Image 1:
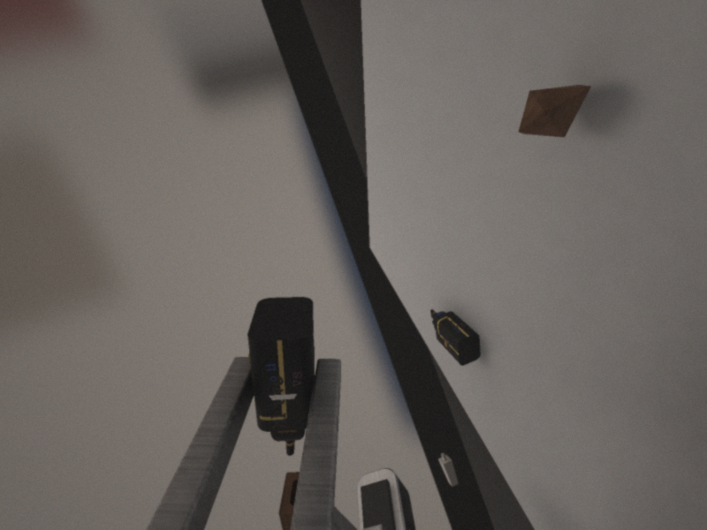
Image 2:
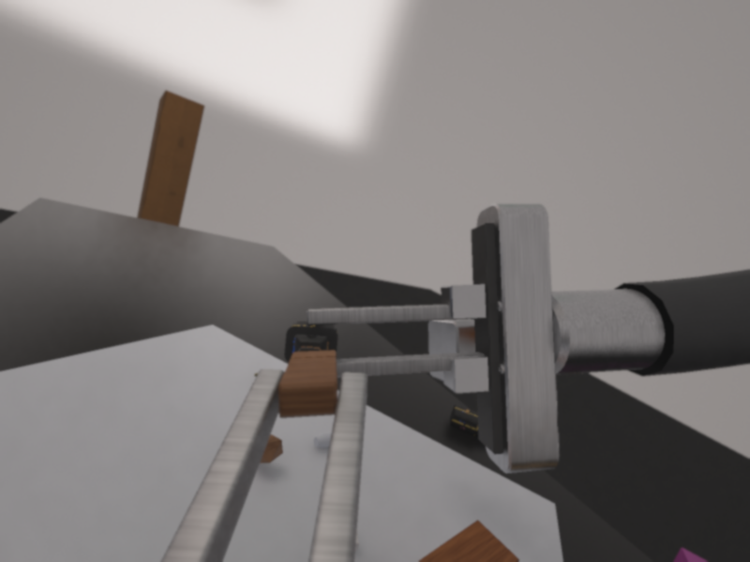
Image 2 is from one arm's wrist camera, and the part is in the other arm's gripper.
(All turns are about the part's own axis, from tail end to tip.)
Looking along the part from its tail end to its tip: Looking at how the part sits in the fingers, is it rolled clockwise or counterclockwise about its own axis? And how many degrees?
6 degrees counterclockwise
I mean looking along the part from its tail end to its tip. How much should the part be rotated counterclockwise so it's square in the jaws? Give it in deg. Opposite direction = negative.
-6
